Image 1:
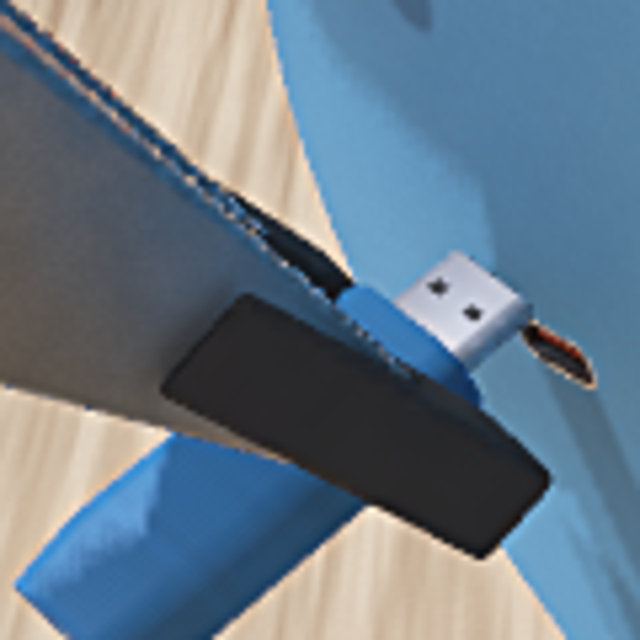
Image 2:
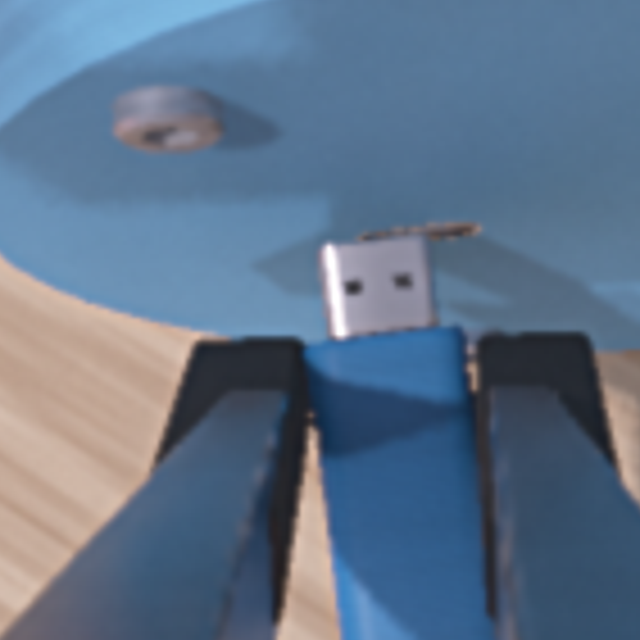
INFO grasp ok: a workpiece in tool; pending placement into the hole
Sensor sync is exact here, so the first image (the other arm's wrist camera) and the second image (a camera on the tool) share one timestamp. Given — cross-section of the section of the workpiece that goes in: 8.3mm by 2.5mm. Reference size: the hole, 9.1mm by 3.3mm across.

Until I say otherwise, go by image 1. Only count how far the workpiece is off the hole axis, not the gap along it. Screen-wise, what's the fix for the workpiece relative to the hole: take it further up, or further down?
Take it further down on the screen.

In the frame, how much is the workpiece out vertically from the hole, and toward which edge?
6.2 mm, toward the top edge

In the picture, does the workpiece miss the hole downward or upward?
It misses upward in the picture.

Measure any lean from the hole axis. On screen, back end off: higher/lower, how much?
Lower, 11°

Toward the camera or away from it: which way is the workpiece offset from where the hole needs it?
Toward

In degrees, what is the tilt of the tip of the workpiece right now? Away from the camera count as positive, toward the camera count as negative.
-7°

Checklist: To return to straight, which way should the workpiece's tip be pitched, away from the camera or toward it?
The tip should be pitched 7° away from the camera.

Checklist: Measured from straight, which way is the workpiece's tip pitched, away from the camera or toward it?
The tip is pitched 7° toward the camera.
